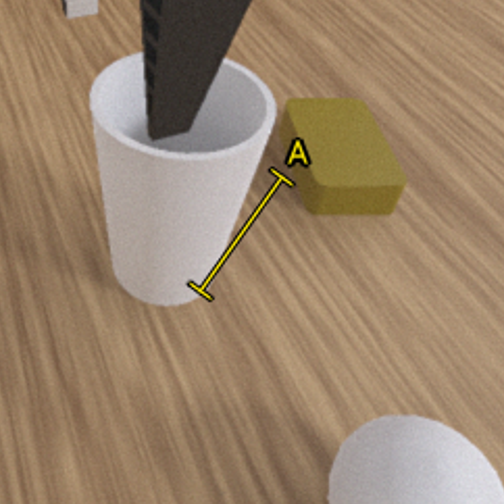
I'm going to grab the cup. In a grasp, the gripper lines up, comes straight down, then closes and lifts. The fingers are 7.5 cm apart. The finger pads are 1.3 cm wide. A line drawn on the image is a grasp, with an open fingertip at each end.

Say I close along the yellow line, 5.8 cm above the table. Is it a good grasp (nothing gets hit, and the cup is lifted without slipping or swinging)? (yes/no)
no
